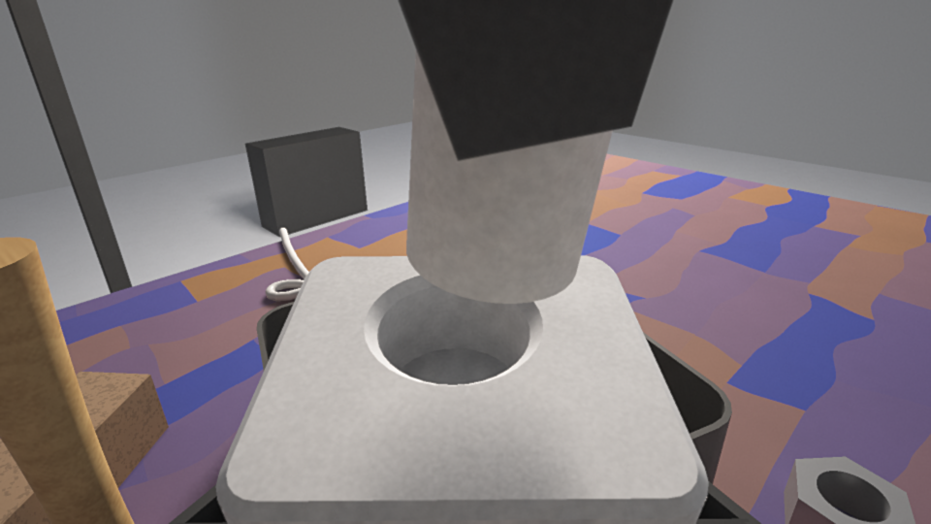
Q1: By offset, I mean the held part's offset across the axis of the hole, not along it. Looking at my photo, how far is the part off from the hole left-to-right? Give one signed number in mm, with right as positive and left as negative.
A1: +5 mm
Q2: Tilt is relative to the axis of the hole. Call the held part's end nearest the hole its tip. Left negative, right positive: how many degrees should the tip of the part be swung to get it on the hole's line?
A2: 6°
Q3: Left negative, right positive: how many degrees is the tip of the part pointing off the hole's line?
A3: -6°
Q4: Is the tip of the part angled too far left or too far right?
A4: Too far left
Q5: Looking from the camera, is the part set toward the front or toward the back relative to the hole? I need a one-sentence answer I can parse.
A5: It is set toward the front.
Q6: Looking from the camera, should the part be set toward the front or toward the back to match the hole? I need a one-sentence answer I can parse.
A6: It should be set toward the back.
